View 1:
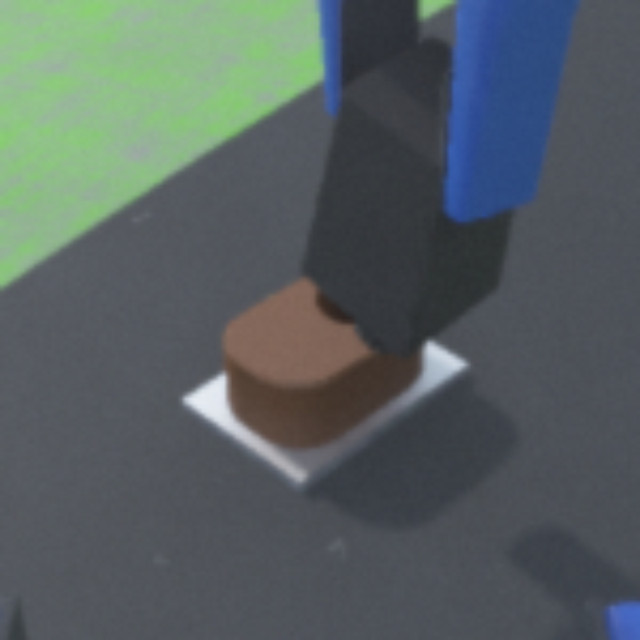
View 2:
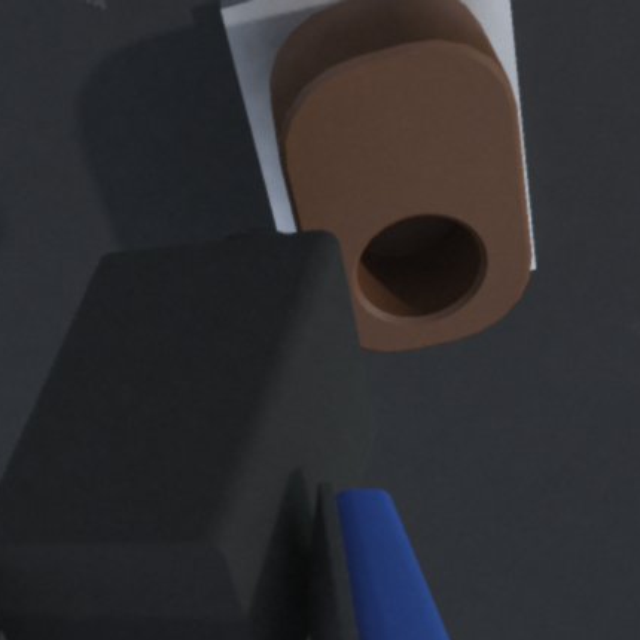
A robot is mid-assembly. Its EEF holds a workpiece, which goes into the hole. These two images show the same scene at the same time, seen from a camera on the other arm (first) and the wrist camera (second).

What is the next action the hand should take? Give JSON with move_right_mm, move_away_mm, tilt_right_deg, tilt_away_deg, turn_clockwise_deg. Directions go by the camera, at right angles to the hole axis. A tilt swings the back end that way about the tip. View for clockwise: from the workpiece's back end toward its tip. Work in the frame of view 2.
{"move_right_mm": 20.6, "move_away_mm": 11.9, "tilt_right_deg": 14, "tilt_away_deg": 7, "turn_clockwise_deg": 0}
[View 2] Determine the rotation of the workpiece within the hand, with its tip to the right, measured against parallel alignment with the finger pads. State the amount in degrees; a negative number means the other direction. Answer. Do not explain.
15
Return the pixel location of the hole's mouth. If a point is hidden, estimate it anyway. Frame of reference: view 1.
[357, 299]
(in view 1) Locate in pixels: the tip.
[389, 326]
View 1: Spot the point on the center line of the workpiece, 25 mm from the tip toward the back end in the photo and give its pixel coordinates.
[406, 250]
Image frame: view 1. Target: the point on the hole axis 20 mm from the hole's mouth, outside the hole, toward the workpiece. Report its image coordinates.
[358, 227]
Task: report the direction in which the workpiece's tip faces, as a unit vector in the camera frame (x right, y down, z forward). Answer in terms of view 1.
[-0.06, 0.48, 0.87]
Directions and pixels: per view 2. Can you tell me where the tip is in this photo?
[265, 277]
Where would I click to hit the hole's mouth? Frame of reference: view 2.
[419, 271]
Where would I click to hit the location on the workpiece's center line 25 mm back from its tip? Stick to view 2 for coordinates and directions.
[223, 385]
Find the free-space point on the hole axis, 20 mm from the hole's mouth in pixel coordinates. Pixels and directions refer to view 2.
[445, 357]
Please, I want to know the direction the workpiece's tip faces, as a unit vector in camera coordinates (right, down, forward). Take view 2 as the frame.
[0.28, -0.59, 0.76]
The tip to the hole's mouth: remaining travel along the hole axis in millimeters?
10 mm
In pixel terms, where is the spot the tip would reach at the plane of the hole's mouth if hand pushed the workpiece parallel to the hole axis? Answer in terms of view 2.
[260, 236]
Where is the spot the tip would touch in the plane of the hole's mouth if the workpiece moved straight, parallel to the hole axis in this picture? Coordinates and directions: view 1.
[388, 364]
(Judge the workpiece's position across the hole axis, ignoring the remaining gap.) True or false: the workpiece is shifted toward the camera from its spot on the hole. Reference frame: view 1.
True
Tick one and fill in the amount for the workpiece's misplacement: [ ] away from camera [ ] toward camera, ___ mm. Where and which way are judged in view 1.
Toward camera, 23 mm
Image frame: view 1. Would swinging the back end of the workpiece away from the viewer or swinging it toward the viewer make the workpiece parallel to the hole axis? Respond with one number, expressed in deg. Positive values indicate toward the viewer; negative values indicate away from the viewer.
-14
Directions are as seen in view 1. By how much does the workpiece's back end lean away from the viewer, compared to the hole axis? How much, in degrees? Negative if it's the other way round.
-14
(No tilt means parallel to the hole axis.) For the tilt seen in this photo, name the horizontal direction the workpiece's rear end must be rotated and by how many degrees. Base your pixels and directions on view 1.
Left, 6°
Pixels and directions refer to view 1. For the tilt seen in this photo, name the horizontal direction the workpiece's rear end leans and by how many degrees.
Right, 6°
